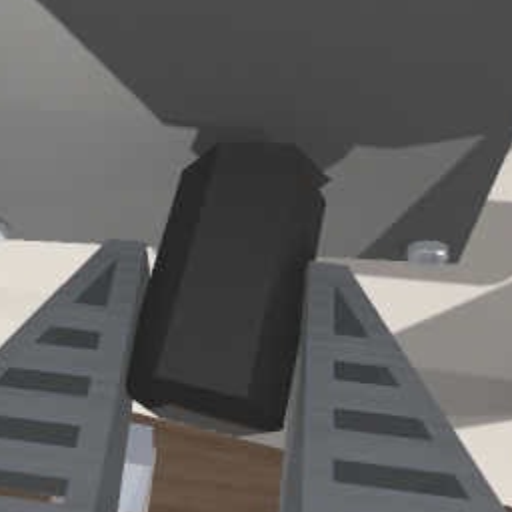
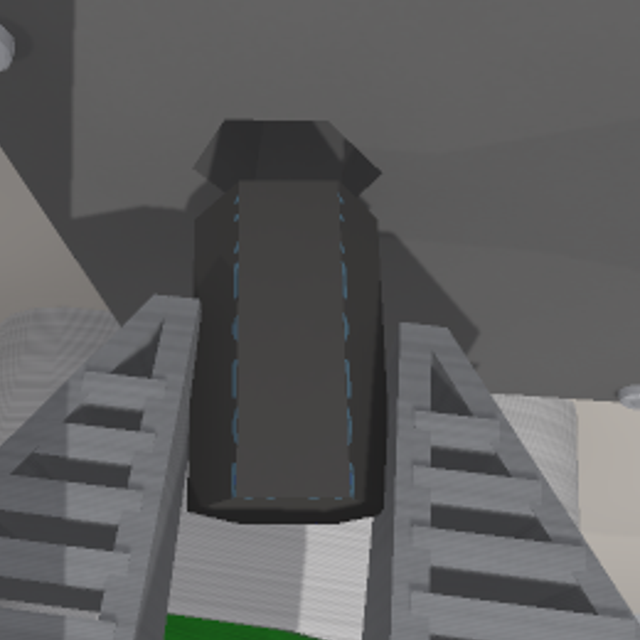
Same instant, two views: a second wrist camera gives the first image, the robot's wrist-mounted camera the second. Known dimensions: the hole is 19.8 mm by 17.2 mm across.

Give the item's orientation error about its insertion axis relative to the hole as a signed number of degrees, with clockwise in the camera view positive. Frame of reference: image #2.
8.1°
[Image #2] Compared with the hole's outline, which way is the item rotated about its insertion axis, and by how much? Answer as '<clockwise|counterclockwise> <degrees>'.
clockwise 8.1
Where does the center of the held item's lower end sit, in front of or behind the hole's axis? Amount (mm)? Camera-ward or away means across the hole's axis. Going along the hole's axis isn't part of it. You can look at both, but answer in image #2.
4 mm behind
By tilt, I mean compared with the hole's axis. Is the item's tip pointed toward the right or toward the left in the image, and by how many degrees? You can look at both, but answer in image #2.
Toward the left, 7.1°
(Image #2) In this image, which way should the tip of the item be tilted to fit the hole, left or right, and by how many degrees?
Right, 7.1 degrees
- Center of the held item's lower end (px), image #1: [253, 185]
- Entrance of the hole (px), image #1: [257, 177]
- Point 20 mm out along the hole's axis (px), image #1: [244, 314]
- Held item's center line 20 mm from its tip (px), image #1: [219, 325]
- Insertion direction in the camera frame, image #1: [0.13, -0.90, 0.42]
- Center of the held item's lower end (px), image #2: [286, 219]
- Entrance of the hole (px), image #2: [285, 170]
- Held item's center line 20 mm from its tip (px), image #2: [288, 404]
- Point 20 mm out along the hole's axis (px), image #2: [262, 349]
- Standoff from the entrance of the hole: 4 mm
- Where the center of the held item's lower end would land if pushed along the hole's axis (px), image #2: [289, 190]
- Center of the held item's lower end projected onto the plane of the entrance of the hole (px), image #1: [255, 162]
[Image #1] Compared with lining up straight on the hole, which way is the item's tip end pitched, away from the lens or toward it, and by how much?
Away from the lens, 3.4°
